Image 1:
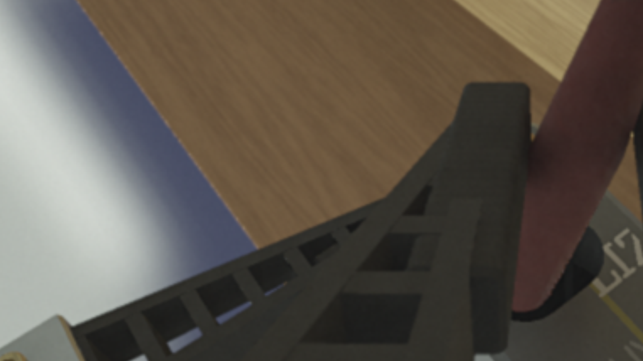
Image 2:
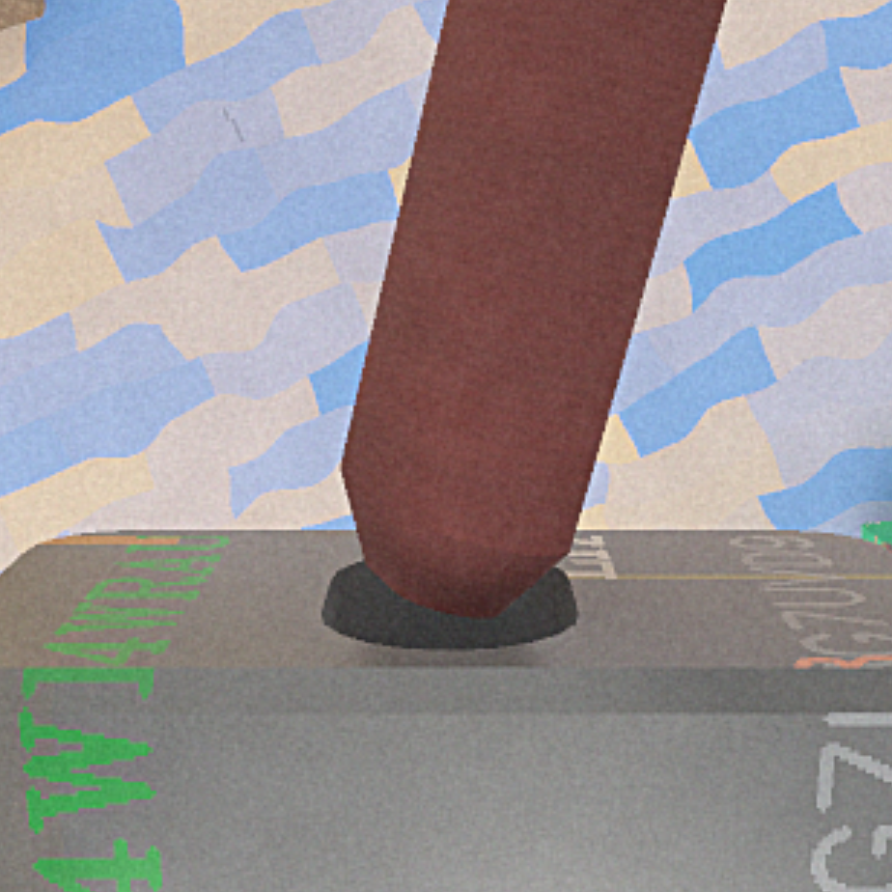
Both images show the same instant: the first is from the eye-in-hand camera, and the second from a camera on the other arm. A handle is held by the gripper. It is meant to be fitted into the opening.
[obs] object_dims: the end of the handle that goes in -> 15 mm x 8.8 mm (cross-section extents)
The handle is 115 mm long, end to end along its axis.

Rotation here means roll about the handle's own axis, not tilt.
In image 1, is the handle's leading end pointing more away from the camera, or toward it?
away

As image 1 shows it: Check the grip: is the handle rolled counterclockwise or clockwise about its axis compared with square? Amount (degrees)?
clockwise, 28 degrees

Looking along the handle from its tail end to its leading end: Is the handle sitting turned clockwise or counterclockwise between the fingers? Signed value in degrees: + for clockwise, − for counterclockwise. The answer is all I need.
28

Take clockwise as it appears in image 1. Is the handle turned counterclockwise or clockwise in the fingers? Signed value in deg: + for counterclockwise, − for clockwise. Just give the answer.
-28
